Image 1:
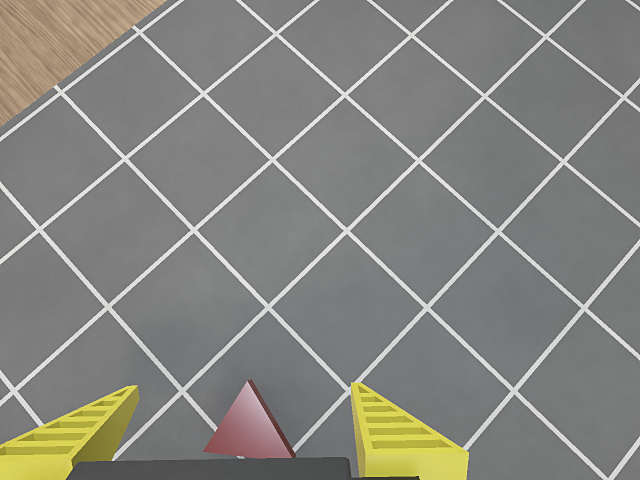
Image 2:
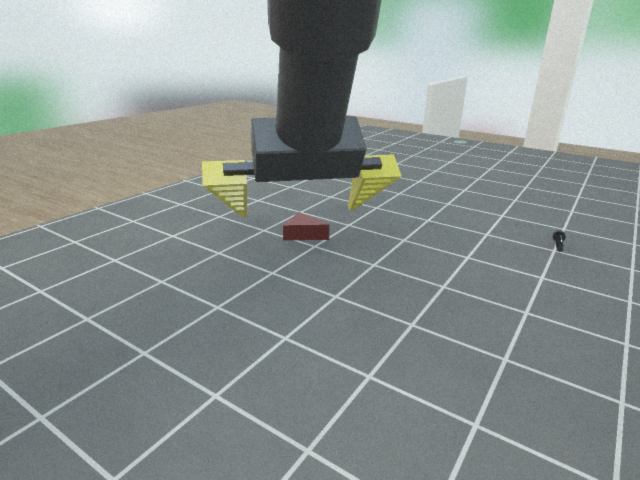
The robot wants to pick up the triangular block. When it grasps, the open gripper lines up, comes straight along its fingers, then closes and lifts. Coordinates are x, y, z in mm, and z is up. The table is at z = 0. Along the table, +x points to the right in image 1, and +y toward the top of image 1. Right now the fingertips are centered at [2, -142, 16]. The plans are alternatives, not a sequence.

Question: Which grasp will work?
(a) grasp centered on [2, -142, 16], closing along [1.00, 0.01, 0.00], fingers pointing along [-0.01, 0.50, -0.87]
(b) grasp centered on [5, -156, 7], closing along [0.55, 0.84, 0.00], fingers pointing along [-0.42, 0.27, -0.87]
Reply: (b)

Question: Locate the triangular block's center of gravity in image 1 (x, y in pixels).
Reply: [250, 428]
